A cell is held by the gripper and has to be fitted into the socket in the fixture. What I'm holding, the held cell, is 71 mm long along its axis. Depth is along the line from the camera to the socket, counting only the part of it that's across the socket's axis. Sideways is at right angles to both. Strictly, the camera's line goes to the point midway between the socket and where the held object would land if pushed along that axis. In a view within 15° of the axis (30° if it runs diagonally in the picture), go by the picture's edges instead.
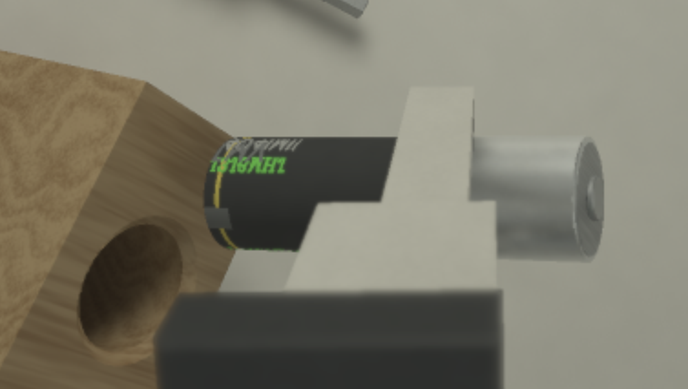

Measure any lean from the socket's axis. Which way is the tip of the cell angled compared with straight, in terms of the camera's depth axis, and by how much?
Toward the camera, 8°
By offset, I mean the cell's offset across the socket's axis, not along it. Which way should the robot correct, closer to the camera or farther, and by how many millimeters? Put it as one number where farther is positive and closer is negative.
-5.9 mm
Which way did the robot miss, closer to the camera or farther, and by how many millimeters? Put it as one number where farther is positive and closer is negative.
+5.9 mm
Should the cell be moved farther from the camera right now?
No
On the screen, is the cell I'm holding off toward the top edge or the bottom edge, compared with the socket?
top
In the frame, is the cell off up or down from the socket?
up
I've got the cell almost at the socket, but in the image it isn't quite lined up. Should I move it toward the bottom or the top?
bottom
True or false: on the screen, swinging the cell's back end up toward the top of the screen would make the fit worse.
True
